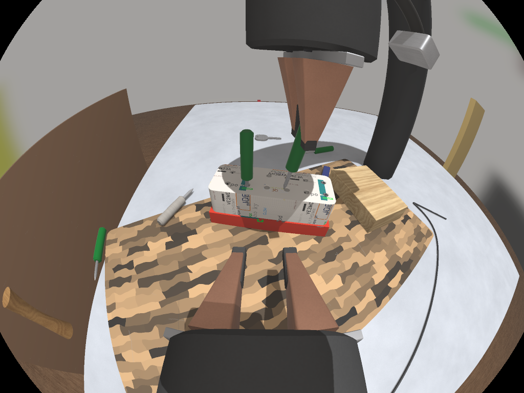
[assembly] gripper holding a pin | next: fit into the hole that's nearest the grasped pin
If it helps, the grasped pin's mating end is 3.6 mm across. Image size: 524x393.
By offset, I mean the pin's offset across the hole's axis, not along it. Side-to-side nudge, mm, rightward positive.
3.1 mm

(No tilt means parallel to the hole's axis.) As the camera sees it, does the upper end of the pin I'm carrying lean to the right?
Yes

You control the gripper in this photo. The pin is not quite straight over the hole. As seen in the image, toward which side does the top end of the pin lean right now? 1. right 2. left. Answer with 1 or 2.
1

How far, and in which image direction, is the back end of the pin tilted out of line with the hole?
9° to the right

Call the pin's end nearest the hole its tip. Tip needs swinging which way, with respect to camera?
Toward the camera.
